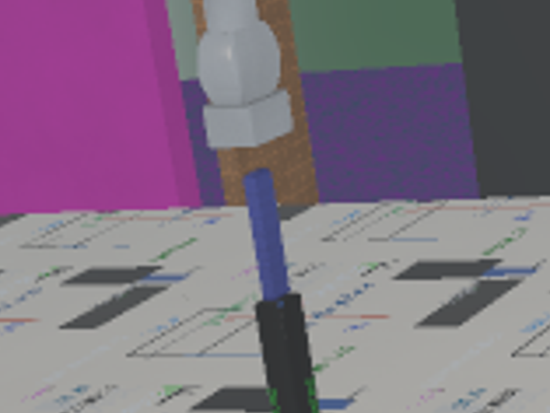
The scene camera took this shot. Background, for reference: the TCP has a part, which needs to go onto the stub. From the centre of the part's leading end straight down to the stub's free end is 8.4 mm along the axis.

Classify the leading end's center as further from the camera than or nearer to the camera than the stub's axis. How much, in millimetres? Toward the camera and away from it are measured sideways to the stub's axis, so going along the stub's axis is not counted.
Can't tell exactly from this view: somewhere between 7 mm nearer and 12 mm further. I'd look again from closer, or from another side.
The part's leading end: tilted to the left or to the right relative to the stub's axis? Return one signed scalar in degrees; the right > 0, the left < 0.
0
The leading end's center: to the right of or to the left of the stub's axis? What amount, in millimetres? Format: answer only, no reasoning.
0 mm
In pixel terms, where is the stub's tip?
(256, 171)
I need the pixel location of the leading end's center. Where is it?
(251, 139)
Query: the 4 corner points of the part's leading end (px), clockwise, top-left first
(207, 148), (248, 131), (295, 129), (254, 147)
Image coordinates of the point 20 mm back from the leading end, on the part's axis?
(238, 61)
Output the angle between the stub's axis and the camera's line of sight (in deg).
79
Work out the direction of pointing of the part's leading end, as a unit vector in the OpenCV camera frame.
[0.14, 0.90, 0.42]
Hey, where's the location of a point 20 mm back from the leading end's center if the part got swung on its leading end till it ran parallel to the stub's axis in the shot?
(238, 61)
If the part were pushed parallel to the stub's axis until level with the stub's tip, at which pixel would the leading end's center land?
(256, 171)
